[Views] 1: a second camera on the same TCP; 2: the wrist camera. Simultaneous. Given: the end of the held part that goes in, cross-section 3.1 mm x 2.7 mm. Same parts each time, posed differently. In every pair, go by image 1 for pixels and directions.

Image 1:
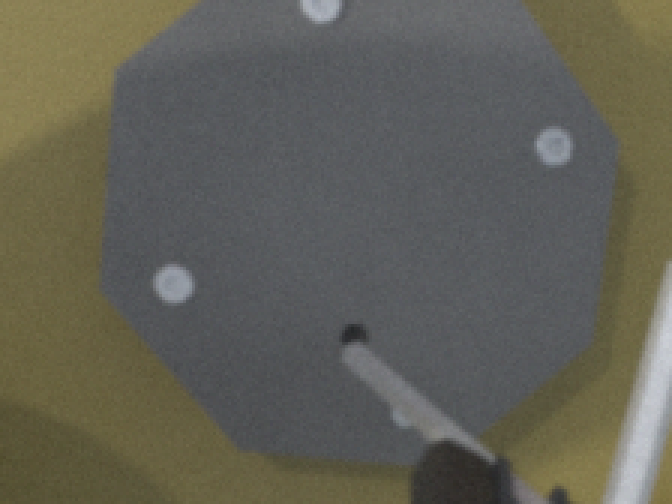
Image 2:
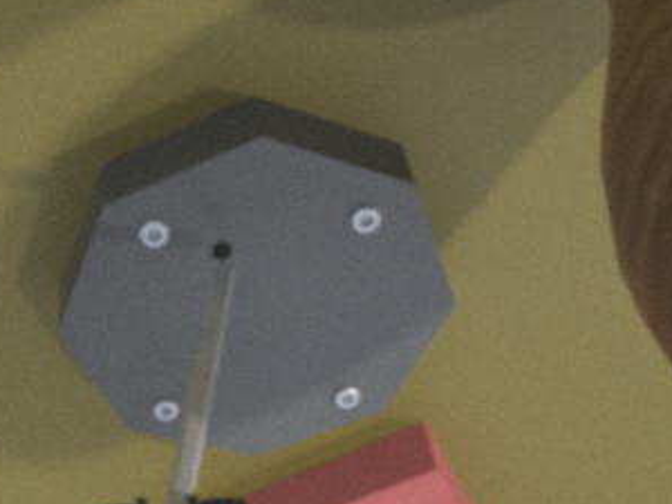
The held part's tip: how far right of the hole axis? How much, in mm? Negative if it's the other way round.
-0.7

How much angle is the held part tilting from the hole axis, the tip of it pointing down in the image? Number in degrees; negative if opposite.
-7

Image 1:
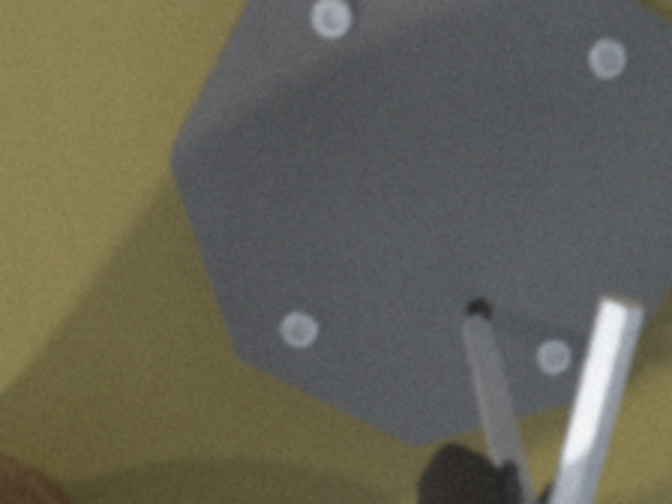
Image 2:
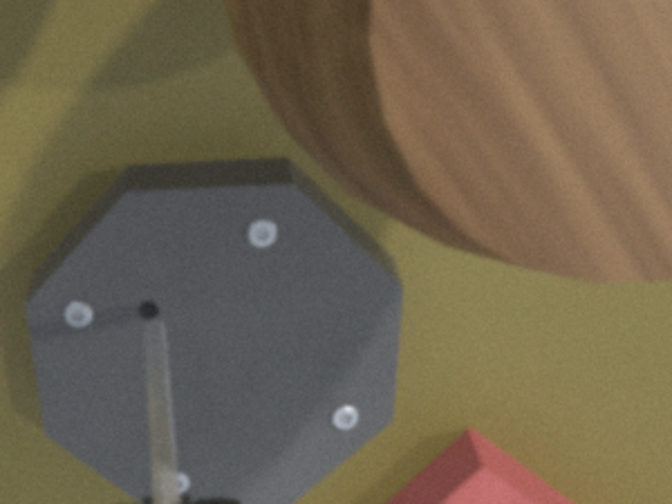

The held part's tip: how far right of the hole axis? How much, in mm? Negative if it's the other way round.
-1.0

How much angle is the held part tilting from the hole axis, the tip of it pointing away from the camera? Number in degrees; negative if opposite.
2
